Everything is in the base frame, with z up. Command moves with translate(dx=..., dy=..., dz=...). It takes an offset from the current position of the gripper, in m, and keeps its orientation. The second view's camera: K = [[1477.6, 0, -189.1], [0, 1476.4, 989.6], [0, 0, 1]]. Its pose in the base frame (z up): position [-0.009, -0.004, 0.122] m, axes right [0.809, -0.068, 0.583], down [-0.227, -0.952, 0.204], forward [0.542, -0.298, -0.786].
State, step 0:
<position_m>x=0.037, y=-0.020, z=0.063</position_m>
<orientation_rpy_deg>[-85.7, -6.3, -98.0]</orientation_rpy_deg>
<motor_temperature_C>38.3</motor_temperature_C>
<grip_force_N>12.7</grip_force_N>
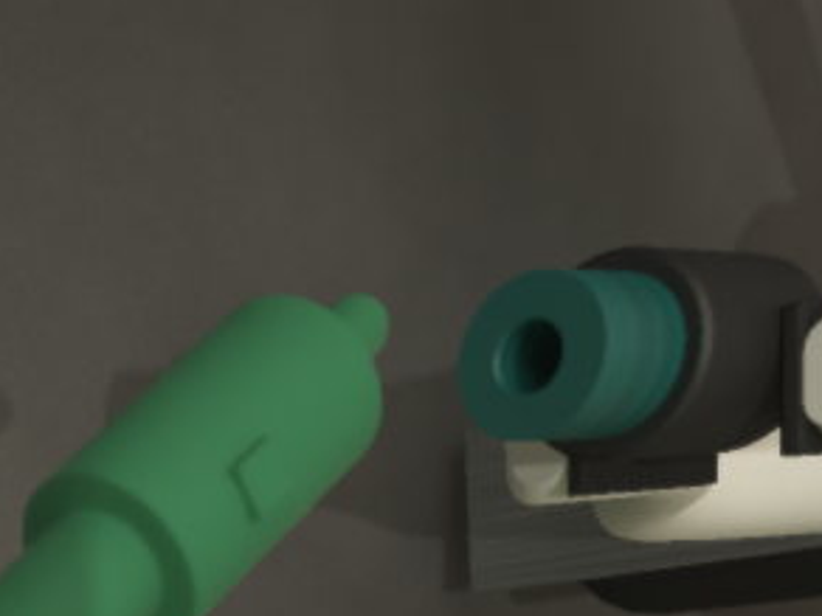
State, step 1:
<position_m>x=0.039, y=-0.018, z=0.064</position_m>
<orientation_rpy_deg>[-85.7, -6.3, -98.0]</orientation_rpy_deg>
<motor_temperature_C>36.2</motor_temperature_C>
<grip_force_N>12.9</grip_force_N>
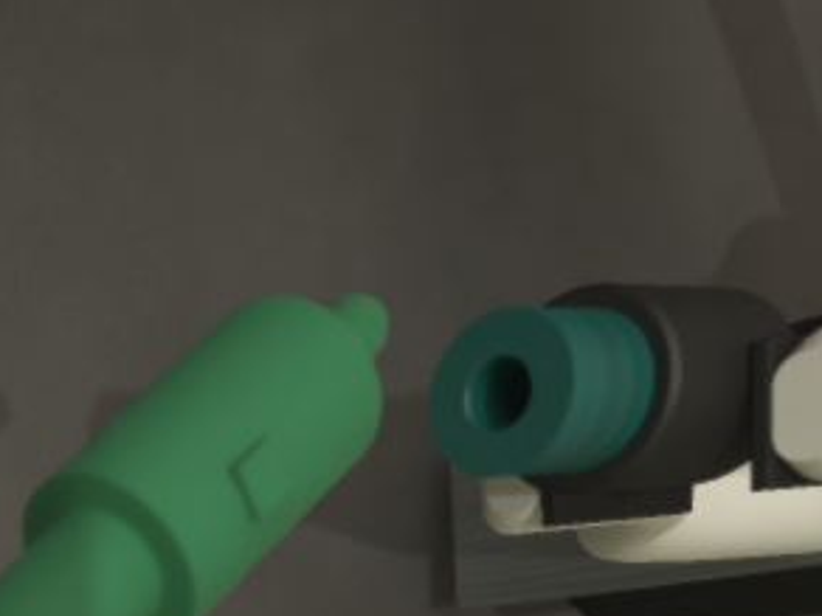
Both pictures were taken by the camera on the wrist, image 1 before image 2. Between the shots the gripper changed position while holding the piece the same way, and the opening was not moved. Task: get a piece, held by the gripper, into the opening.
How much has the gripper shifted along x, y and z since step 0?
x=0.002, y=0.002, z=0.001
